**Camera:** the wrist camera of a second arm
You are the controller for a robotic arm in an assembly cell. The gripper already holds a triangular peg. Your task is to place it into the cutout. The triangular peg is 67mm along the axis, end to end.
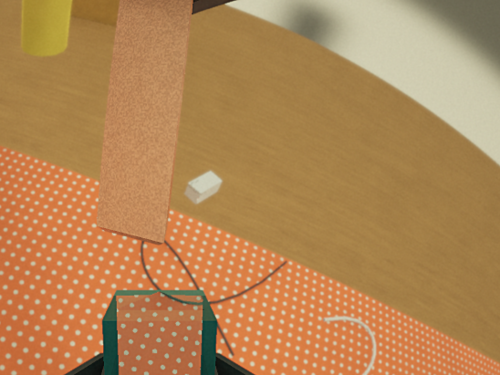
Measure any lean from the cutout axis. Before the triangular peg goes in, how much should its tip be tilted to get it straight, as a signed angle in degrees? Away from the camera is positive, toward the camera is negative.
-7°

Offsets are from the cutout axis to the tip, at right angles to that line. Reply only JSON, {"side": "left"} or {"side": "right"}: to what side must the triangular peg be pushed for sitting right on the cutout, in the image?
{"side": "right"}

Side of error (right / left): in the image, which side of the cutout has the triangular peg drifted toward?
Left

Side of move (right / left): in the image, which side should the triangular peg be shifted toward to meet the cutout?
Right

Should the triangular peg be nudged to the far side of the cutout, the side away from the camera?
Yes

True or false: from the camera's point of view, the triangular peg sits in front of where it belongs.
True

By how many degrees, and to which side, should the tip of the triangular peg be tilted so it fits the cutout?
6° to the right

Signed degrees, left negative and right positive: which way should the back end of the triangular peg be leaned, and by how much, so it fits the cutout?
-6°
